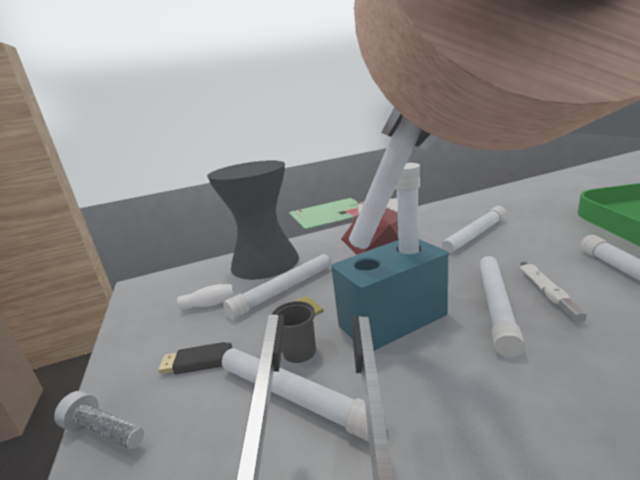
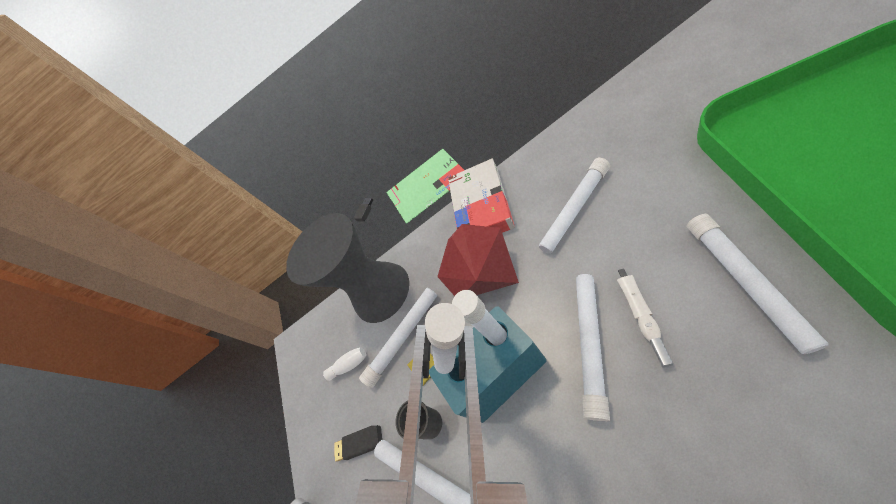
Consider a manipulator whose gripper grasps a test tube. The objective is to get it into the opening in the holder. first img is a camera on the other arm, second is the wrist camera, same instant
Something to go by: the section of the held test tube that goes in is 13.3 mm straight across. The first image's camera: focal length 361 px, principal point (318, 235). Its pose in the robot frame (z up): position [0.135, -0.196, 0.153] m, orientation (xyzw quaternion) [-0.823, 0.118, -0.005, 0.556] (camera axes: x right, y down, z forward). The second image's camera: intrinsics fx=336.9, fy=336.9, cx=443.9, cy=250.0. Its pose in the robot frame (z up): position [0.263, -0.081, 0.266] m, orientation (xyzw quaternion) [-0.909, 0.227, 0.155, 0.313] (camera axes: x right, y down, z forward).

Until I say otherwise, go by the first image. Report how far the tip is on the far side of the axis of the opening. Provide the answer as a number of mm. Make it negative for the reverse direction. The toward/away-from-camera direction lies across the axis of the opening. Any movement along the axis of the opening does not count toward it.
0.5

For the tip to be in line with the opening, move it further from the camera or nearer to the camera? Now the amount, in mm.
0.5 mm nearer

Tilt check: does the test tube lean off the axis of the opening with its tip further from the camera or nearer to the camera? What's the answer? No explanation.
Further

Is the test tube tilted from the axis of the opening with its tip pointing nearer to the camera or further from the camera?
Further

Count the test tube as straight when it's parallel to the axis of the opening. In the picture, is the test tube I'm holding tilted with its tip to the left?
Yes

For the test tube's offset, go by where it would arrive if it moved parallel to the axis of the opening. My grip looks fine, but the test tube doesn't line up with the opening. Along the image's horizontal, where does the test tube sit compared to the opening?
To the left of it.

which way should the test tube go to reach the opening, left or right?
right
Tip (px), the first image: (358, 242)
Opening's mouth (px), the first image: (366, 263)
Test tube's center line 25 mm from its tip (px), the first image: (372, 210)
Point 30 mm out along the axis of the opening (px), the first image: (363, 221)
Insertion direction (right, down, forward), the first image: [0.12, 0.92, 0.38]
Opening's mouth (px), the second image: (458, 368)
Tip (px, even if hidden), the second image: (444, 363)
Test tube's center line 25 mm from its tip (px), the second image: (444, 357)
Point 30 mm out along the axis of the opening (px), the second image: (440, 357)
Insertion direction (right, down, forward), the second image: [0.42, 0.50, 0.76]
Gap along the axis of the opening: 15.3 mm
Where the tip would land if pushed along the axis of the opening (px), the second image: (453, 369)
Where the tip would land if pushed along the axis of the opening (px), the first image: (360, 263)

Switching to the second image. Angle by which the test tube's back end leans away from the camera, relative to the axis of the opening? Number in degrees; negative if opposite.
-24.7
